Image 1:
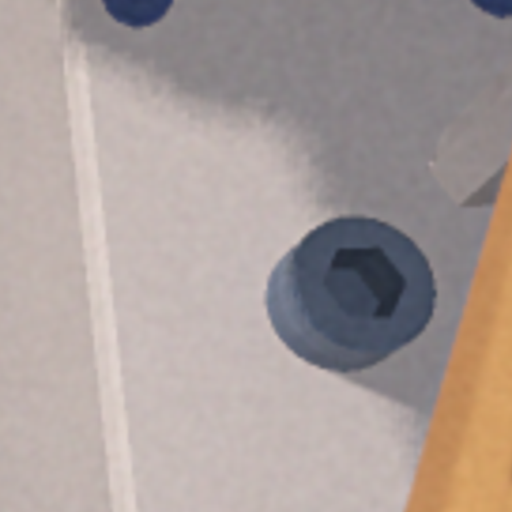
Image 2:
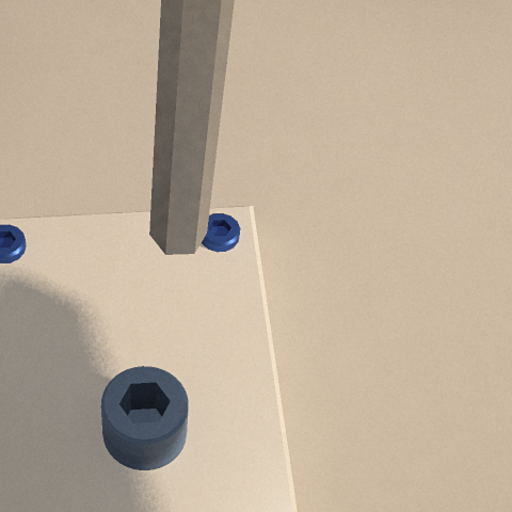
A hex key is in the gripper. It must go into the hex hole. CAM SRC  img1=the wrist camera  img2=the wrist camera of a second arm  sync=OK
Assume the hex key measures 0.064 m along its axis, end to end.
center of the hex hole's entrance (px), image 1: (364, 282)
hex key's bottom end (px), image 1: (473, 168)
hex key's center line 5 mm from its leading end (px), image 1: (500, 144)
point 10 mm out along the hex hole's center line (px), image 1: (405, 250)
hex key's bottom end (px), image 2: (178, 235)
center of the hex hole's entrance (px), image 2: (144, 402)
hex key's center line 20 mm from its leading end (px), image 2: (189, 103)
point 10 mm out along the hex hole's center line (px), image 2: (144, 361)
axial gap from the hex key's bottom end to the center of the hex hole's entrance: 34 mm
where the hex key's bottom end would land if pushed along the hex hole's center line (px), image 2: (171, 395)
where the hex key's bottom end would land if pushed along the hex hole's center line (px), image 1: (321, 292)
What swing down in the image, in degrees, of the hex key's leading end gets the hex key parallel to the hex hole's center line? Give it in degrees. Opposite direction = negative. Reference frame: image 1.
-1
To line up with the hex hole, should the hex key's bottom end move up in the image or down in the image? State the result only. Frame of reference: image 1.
up
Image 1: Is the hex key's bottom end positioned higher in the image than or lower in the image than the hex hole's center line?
lower
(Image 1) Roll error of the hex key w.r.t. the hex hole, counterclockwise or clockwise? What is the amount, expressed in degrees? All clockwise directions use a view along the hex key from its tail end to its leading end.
1° clockwise
